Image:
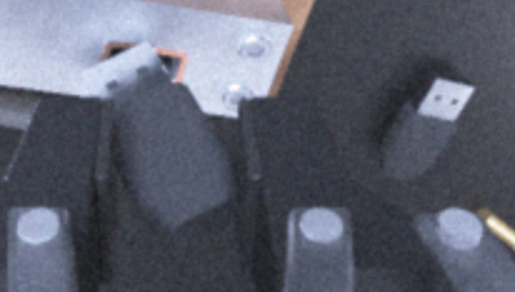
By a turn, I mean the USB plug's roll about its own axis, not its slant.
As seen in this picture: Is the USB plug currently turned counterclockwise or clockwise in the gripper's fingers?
counterclockwise
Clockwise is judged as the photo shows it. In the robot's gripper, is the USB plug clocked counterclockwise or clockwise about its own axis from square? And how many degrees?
counterclockwise, 14.1°
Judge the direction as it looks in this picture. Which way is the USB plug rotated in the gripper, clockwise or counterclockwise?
counterclockwise
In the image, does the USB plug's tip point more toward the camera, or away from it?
away
